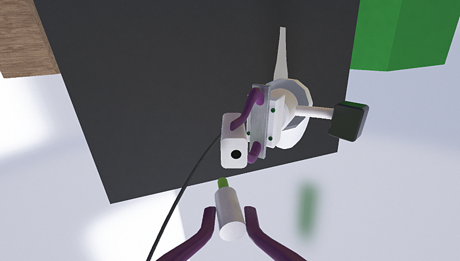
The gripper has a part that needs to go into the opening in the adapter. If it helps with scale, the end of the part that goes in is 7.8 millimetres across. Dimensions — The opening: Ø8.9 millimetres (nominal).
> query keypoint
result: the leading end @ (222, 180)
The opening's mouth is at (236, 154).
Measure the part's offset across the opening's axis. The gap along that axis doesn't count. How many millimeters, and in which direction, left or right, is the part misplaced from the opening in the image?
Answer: 11.3 mm, left

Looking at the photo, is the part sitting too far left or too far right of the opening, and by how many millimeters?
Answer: Too far left, 11.3 mm

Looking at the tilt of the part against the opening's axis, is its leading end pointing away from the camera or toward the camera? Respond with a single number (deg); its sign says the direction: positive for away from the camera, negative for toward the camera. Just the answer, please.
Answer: 0

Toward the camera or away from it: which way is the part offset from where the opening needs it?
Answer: Away

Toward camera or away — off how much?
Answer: 13.1 mm away from the camera.

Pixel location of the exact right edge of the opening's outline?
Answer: (241, 154)

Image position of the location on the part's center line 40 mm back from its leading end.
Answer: (231, 223)

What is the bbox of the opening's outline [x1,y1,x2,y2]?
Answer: [230, 149, 241, 158]

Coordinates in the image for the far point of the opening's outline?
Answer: (236, 159)

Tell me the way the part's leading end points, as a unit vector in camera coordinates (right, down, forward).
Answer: [-0.17, -0.41, 0.90]

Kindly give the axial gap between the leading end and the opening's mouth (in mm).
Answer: 16.9 mm

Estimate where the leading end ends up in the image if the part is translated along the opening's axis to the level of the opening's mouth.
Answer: (222, 167)
